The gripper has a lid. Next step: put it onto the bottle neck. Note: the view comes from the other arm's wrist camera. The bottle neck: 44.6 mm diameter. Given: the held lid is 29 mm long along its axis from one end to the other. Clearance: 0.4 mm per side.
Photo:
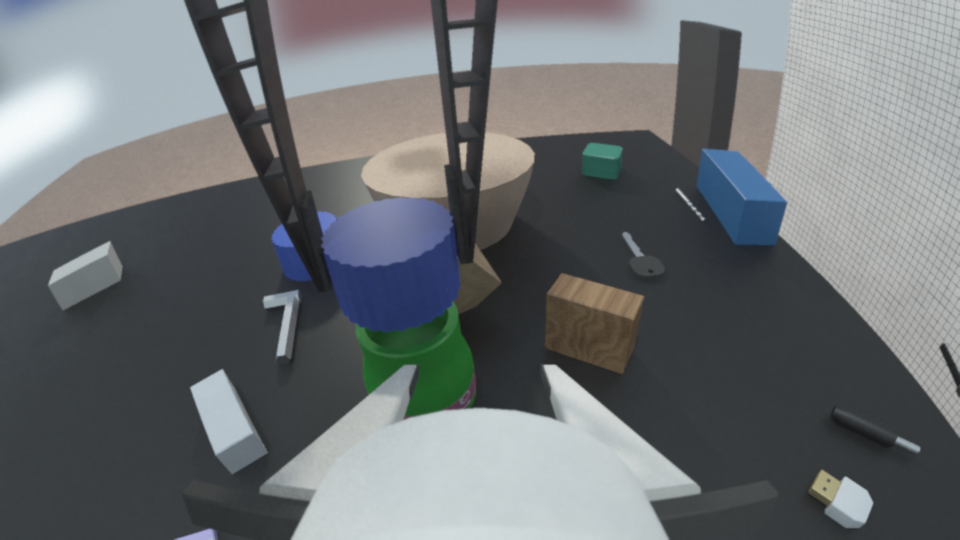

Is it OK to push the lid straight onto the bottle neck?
Yes. It's lined up and straight, so push it straight on.
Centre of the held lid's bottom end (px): (399, 289)
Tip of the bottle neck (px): (405, 318)
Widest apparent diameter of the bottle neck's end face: 100 px
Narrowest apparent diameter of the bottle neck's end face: 64 px
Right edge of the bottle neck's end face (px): (454, 306)
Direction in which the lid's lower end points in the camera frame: [0.07, 0.81, 0.58]
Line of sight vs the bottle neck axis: 50.0°
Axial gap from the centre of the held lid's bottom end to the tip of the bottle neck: 15.5 mm
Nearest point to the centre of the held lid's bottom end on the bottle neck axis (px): (399, 289)
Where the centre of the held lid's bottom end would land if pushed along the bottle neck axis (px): (405, 318)
